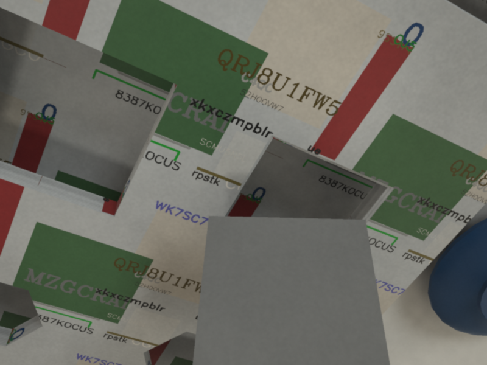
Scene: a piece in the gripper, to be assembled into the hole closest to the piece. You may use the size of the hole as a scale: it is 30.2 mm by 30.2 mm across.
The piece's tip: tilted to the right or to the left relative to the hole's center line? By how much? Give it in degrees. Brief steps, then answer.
Tip at [282, 264]
10 mm back along its center line: [283, 305]
If it were straight, that would be at [289, 299]
The difference has a component of 6.9 px to the left
At about 5.12 px/mm, that's 6.9 / 5.12 = 1.3 mm
Its back end leans asin(1.3 / 10) = 7° that way, so its tip points to the right
Final answer: 7° right
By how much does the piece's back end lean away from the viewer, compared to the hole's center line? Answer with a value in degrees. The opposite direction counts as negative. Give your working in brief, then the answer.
If it were straight, the piece would be seen about 44° from end-on
It's seen about 54° from end-on
Its back end leans 54 - 44 = 10° away from the viewer, so its tip points toward the viewer
Final answer: +10
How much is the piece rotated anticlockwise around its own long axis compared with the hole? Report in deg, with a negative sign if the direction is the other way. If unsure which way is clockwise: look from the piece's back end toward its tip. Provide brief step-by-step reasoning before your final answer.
Across its tip, its midline runs from [212, 262] to [354, 266]
Matched to the hole, that would run from [219, 242] to [341, 284]
So it's rolled about 28° anticlockwise
Final answer: +28
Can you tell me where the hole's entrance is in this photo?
[298, 215]
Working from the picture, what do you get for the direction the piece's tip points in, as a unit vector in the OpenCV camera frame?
[0.04, -0.71, 0.70]
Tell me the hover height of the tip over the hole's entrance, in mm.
14.9
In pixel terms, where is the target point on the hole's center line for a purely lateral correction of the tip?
[308, 259]
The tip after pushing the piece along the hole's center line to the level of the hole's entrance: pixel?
[274, 220]
